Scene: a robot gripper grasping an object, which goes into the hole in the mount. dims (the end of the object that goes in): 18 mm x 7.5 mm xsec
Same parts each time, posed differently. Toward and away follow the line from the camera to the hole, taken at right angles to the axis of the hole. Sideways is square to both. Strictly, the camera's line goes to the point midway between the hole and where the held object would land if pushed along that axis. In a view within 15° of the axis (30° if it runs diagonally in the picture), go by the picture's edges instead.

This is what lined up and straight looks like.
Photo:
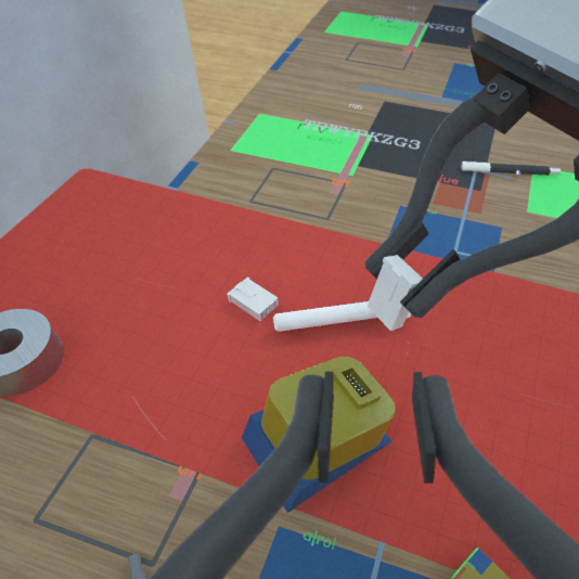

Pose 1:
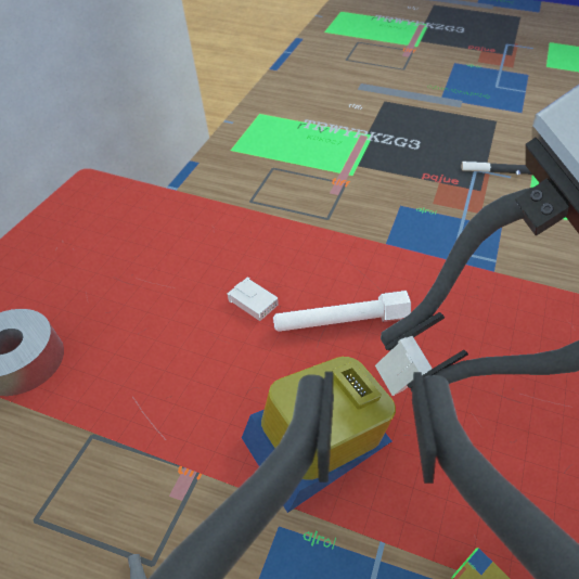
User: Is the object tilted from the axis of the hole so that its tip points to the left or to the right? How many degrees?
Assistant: left, 13.7°

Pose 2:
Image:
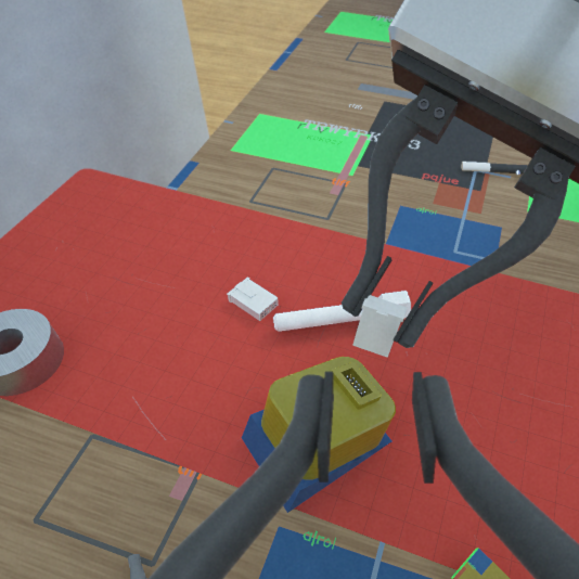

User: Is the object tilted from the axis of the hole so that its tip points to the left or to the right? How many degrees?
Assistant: right, 3.1°

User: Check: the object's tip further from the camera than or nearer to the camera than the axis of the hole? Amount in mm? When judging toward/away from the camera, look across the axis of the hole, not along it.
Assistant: 0.0 mm

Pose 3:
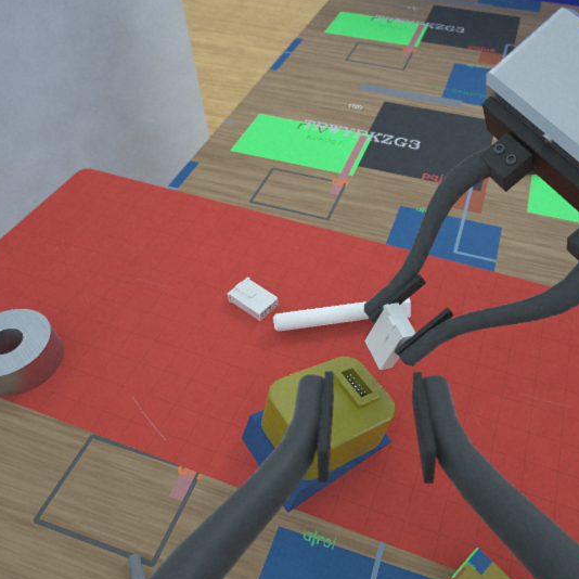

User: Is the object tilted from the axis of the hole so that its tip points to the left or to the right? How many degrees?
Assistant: left, 6.1°

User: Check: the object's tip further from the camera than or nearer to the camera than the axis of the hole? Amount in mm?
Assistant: further, 3.2 mm

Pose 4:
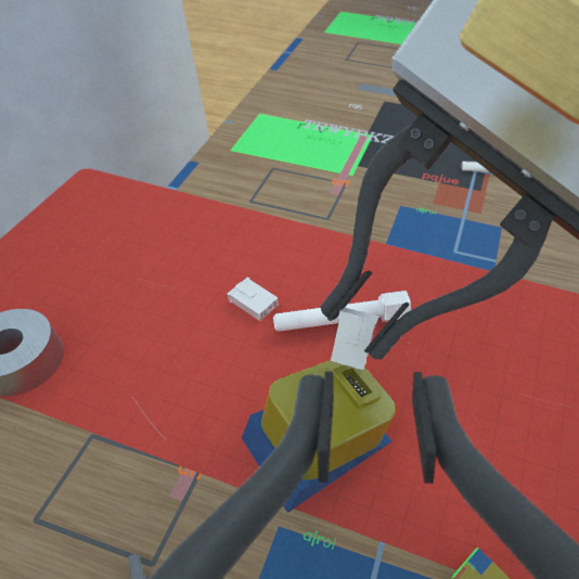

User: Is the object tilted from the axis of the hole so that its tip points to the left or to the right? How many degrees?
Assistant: right, 8.0°

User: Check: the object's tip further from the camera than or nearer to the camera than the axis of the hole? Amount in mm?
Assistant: further, 6.2 mm

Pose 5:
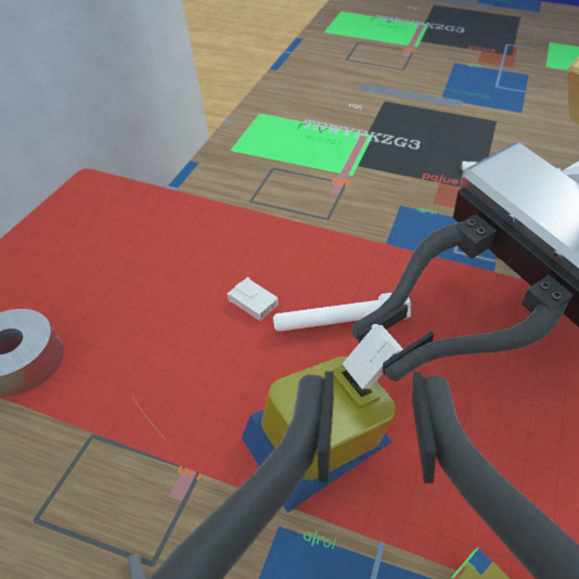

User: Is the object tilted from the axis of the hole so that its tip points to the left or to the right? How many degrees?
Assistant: left, 16.6°

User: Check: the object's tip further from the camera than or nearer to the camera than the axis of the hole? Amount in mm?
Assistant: further, 1.5 mm

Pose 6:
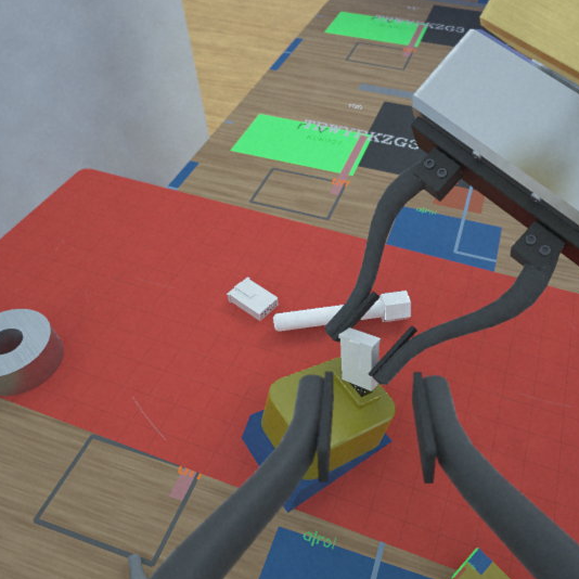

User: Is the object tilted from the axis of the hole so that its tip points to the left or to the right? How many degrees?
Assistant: right, 18.6°

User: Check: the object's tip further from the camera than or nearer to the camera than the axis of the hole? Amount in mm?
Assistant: nearer, 1.5 mm

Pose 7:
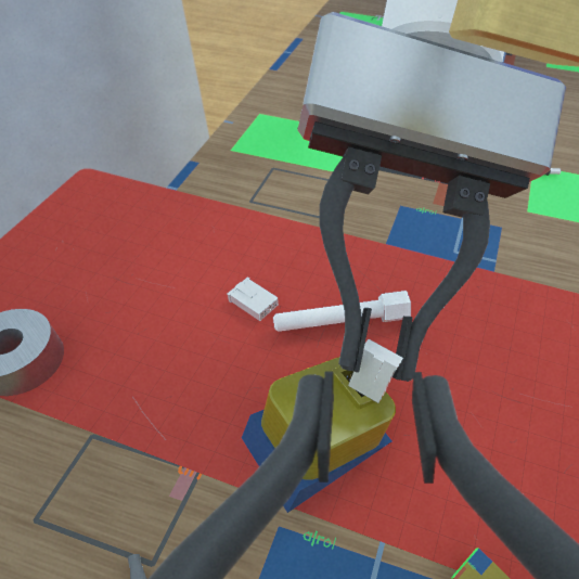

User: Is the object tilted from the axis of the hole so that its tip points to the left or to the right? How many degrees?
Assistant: right, 0.2°

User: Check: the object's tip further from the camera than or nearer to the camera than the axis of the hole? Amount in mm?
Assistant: nearer, 2.8 mm
